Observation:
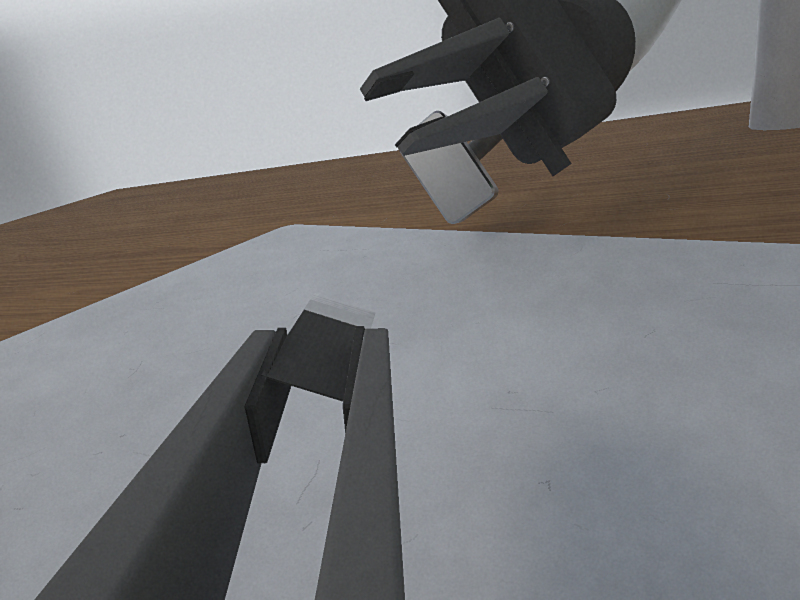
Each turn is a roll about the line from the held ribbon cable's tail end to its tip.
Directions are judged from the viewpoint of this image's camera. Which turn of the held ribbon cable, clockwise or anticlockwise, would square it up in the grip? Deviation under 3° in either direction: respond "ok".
anticlockwise
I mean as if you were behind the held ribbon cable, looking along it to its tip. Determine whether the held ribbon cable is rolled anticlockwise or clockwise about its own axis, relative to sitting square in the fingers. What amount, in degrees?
clockwise, 19°
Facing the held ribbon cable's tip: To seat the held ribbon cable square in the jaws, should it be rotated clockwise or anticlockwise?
clockwise
